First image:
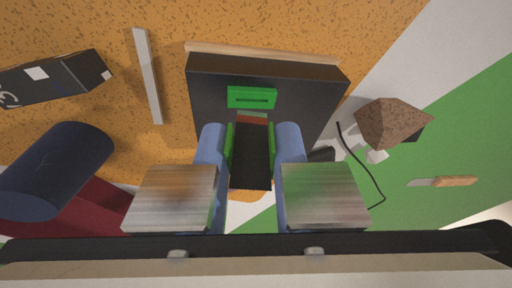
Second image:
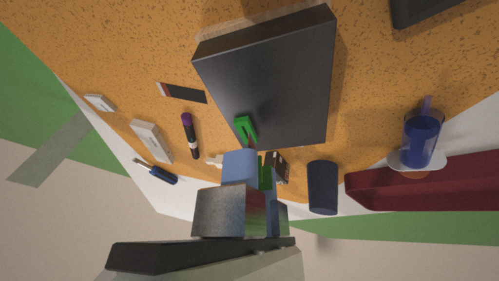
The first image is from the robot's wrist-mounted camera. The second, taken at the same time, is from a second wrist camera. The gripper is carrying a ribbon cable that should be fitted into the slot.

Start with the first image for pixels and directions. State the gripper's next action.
Tilt the ribbon cable's rear end 7° right, pivoting on its tip. Move the ribbon cable 1 mm right and 5 mm to the near side. Then guide it straight in.
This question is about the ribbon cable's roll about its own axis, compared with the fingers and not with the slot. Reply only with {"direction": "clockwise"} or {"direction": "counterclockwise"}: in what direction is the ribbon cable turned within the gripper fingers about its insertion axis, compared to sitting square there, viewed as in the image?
{"direction": "clockwise"}
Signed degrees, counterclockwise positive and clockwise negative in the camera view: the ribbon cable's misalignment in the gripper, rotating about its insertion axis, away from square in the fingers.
-10°
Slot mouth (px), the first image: (252, 100)
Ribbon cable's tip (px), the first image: (252, 112)
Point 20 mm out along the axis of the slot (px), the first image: (256, 125)
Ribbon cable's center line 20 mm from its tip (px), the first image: (251, 137)
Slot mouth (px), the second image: (246, 133)
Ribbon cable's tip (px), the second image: (251, 137)
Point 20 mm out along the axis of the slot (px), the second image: (244, 156)
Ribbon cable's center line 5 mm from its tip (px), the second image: (251, 143)
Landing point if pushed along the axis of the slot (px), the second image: (252, 133)
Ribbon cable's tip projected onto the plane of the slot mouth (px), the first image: (251, 107)
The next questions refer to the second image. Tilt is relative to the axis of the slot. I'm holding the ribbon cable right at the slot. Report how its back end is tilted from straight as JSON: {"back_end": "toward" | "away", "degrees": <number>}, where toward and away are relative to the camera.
{"back_end": "away", "degrees": 7}
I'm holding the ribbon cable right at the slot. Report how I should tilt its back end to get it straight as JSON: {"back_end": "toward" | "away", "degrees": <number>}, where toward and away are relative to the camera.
{"back_end": "toward", "degrees": 7}
